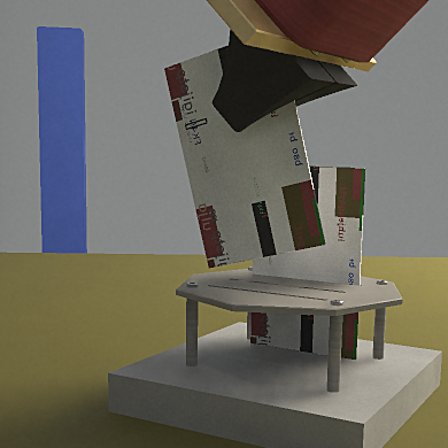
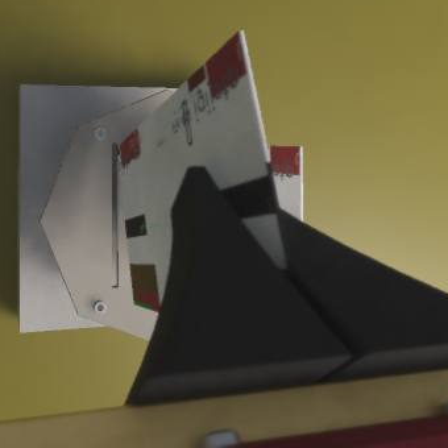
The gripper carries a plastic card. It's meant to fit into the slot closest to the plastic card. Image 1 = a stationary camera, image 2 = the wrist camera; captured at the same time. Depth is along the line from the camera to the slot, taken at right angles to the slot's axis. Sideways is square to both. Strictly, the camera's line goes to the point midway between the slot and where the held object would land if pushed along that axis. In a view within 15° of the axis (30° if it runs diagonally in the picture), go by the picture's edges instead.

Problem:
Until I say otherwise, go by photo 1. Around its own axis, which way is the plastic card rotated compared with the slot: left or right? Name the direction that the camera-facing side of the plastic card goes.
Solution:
Right
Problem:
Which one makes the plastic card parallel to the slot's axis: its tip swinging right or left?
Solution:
Left
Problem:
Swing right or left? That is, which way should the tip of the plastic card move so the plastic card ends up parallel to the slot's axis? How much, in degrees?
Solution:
Left, 14 deg
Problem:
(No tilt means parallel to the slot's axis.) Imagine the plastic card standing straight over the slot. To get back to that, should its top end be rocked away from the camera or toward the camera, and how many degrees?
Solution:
Toward the camera, 6 degrees.
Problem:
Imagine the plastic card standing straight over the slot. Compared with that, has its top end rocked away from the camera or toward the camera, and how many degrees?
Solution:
Away from the camera, 6 degrees.
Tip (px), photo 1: [265, 256]
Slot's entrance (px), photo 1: [264, 292]
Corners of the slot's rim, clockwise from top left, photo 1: [205, 285], [208, 285], [328, 299], [325, 300]
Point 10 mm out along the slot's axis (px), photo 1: [265, 268]
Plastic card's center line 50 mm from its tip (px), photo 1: [238, 136]
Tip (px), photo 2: [125, 222]
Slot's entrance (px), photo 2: [115, 215]
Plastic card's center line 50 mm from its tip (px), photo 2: [183, 205]
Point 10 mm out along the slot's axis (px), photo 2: [122, 219]
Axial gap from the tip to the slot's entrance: 14.9 mm
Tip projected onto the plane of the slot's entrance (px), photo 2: [114, 214]
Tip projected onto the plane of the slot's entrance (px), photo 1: [264, 292]
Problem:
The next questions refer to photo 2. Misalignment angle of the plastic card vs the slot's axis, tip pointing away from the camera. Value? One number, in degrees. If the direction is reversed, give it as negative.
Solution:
9
